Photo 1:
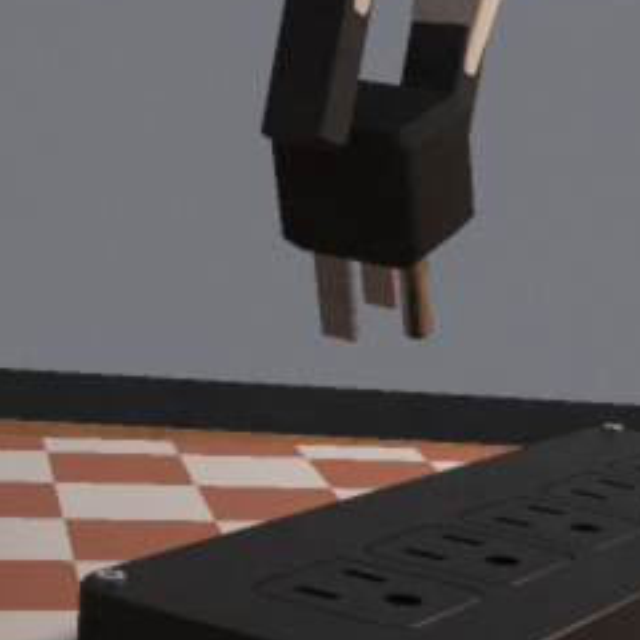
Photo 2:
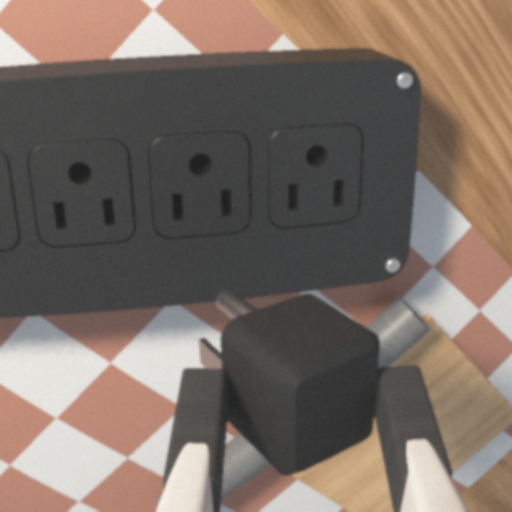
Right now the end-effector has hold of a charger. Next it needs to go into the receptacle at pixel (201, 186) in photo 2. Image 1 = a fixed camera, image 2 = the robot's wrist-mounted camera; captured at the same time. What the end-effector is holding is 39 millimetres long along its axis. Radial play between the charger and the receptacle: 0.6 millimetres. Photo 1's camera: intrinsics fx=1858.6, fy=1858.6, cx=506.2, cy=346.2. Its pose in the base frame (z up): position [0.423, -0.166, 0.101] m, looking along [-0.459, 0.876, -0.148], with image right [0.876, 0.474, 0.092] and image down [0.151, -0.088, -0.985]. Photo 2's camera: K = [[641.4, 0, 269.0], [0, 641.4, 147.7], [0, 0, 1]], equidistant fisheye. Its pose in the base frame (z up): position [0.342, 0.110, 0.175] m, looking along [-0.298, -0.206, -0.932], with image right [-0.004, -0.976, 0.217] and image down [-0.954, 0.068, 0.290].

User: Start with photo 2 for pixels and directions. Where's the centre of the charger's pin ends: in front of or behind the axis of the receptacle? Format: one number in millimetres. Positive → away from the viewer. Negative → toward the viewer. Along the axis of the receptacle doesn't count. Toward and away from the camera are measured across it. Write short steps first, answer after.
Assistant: Photo 2: tip at (225, 321), receptacle at (201, 186)
Photo 1: tip at (388, 327), receptacle at (470, 553)
Let g be the gap along the axis, d the offset away from photo 2's camera, and s the offset to the right in photo 2
s ≈ -4.2 mm
In photo 2 it looks 29.8 mm out along the axis: 0.37 g + 0.93 d + 0.03 s = 29.8
In photo 1 it looks 35.6 mm out along the axis: 0.97 g + 0.07 d - 0.25 s = 35.6
Solving: g = 34.3 mm, d = 18.5 mm
=> 18.5
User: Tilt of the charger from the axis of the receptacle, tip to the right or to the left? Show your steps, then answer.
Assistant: Tip at (225, 321)
30 mm back along its center line: (306, 388)
If it were straight, that would be at (252, 407)
The difference has a component of 58.4 px to the right
At about 5.48 px/mm, that's 58.4 / 5.48 = 10.7 mm
Its rear end leans asin(10.7 / 30) = 21° that way, so its tip points to the left
=> Left
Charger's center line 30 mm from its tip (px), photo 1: (372, 158)
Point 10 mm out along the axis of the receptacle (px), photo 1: (475, 493)
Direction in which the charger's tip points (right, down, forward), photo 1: [0.05, 0.88, 0.47]
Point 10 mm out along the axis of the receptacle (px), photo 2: (206, 200)
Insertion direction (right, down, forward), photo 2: [-0.22, -0.29, 0.93]
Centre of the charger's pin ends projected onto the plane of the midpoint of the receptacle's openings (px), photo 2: (205, 253)
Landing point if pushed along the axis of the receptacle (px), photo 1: (371, 530)
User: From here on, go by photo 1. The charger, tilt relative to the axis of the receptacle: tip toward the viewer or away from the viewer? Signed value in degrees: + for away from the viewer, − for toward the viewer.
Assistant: 19
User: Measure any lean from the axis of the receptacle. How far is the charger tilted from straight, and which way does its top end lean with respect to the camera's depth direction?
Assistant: 19 degrees, top end toward the camera
